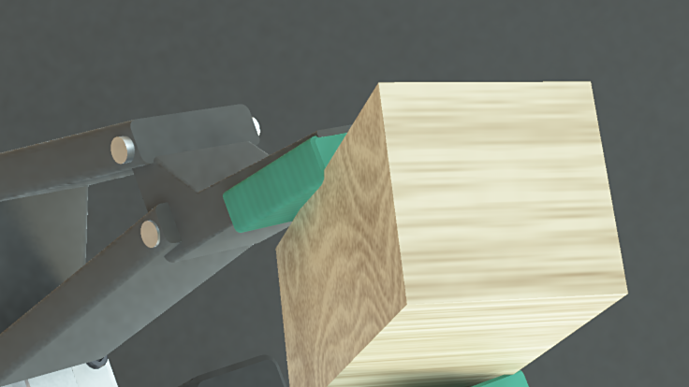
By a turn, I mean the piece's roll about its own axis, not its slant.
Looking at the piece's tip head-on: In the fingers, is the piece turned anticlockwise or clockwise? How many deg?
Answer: 16° clockwise
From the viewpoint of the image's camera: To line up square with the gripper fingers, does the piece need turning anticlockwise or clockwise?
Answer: Anticlockwise
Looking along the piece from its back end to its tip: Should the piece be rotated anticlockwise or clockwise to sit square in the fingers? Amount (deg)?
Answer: 16° clockwise
